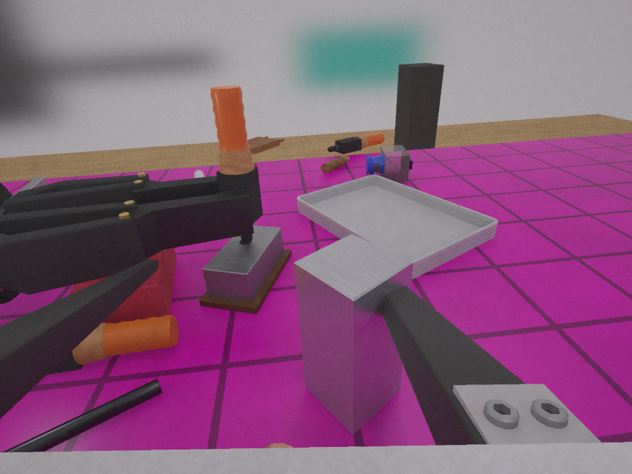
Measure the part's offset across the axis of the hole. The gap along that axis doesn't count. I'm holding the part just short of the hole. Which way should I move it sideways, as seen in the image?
Left.
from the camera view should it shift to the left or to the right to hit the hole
to the left
